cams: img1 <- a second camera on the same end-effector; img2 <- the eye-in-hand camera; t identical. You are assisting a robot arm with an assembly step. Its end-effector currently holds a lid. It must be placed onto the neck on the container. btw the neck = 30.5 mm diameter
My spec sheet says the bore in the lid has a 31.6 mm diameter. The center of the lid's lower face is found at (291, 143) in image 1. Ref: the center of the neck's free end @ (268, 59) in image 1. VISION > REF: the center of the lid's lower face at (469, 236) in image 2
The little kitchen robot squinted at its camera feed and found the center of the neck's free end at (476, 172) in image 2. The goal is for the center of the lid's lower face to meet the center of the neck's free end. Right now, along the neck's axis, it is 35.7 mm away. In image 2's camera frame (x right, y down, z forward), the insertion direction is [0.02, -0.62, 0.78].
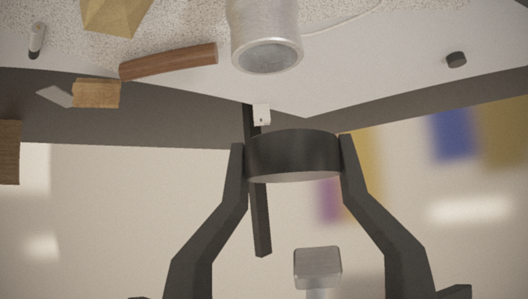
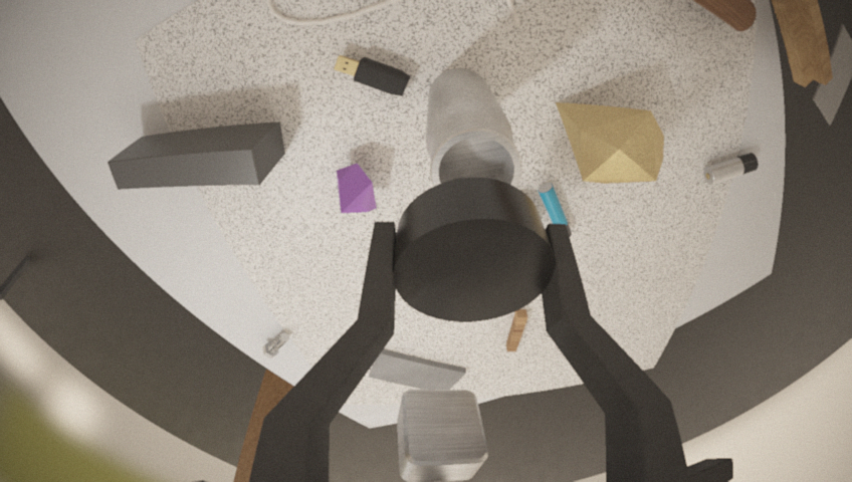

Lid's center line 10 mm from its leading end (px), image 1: (293, 169)
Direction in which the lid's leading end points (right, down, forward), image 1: [-0.04, -0.97, 0.24]
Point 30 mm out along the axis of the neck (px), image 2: (487, 226)
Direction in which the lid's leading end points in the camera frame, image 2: [0.00, -0.71, 0.70]
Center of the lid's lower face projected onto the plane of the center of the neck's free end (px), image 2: (461, 168)
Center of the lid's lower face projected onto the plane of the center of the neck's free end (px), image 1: (280, 59)

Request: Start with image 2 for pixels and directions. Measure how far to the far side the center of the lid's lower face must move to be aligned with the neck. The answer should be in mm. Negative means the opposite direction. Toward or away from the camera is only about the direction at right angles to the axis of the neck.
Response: 2.3

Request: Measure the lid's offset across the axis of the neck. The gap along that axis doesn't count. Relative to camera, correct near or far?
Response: Far

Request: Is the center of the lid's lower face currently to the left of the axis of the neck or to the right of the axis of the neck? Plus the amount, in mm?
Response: Left, 4.8 mm

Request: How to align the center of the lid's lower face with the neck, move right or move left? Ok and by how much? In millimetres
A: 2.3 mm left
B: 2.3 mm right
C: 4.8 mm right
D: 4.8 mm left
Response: C

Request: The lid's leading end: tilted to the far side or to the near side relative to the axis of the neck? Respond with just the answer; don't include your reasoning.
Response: Near side

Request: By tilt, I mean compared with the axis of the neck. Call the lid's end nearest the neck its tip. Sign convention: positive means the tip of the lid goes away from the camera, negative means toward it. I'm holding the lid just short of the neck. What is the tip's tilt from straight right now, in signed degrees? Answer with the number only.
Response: -7.2

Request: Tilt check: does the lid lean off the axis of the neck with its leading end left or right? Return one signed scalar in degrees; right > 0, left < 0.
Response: 0.0
